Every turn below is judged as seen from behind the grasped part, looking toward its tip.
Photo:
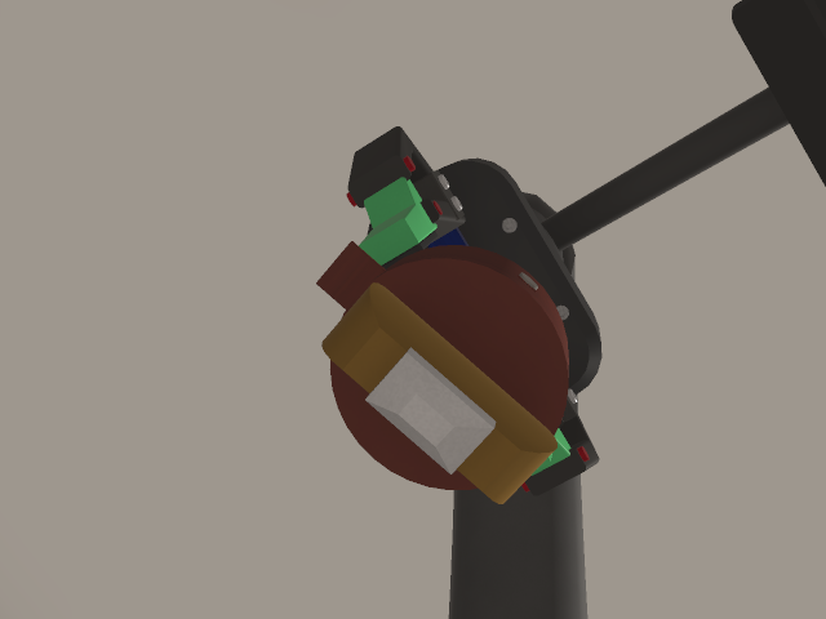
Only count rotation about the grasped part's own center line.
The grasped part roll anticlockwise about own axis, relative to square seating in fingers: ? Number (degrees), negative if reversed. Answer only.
-18
